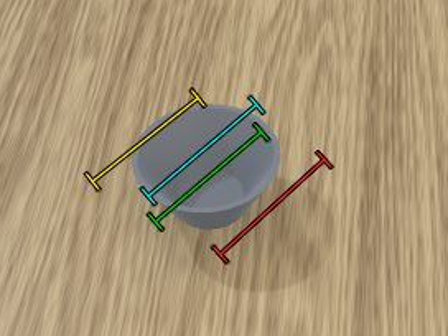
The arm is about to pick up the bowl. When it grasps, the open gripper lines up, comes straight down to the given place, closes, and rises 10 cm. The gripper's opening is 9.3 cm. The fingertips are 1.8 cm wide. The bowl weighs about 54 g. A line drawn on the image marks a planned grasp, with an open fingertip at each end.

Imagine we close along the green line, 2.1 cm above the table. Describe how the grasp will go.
It's held firmly, and lifts cleanly.
